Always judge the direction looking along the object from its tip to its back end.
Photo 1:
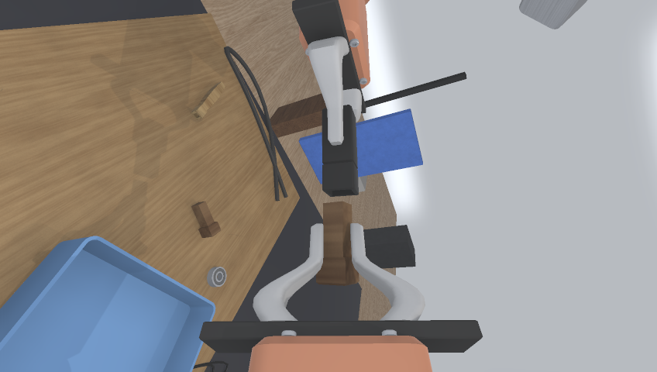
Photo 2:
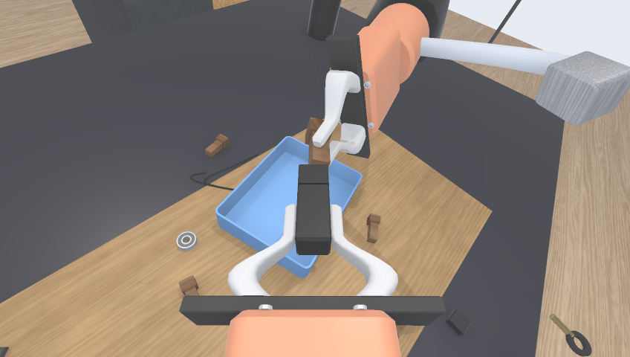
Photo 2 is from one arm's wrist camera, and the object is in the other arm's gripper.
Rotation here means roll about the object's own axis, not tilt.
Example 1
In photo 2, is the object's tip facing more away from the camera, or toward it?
Toward
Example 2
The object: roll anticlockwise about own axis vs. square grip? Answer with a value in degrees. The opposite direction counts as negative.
-27
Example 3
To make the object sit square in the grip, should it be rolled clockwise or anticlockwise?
Anticlockwise
